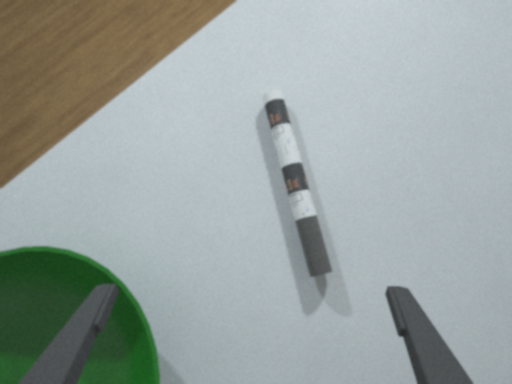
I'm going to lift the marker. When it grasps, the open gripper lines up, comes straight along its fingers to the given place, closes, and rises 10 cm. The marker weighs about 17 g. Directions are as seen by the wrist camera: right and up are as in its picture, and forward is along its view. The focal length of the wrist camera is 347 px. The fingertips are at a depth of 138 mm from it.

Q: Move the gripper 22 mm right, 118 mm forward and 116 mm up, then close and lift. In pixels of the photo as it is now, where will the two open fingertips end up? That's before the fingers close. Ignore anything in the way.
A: (210, 88) and (355, 85)

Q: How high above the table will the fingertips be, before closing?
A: 23 mm

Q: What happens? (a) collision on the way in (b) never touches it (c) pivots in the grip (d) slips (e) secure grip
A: b
